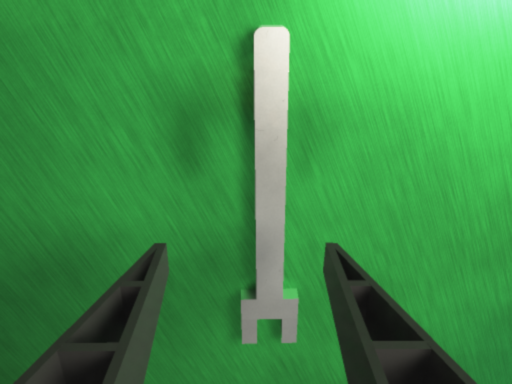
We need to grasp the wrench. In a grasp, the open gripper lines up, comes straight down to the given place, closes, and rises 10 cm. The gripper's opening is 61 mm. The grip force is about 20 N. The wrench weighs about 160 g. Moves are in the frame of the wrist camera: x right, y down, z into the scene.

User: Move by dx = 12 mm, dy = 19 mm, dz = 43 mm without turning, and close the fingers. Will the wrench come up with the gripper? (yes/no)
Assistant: no
